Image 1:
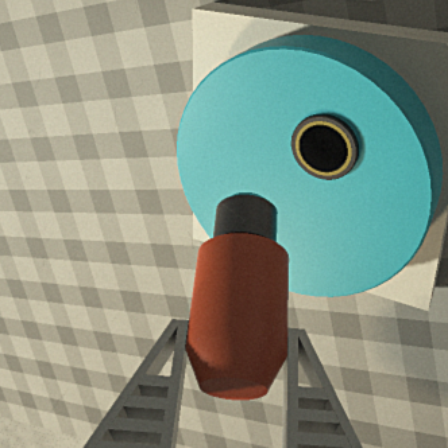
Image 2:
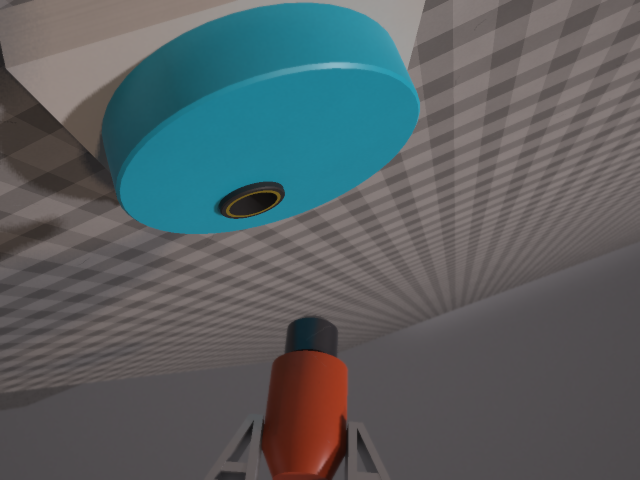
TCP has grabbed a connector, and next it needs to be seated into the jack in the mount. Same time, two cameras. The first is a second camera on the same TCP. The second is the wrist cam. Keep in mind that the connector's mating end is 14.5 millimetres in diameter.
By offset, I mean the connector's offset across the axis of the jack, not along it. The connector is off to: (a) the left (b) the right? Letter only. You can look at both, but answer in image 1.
a

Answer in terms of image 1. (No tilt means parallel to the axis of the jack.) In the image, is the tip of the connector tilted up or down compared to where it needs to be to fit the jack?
up

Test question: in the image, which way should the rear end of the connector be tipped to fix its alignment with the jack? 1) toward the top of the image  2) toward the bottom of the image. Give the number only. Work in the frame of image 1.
1

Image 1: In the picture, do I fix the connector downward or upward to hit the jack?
Fix it downward in the picture.

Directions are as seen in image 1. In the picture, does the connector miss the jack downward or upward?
It misses upward in the picture.

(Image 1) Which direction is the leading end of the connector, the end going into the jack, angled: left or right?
left

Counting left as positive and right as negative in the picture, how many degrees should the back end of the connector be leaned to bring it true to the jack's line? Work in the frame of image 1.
19°
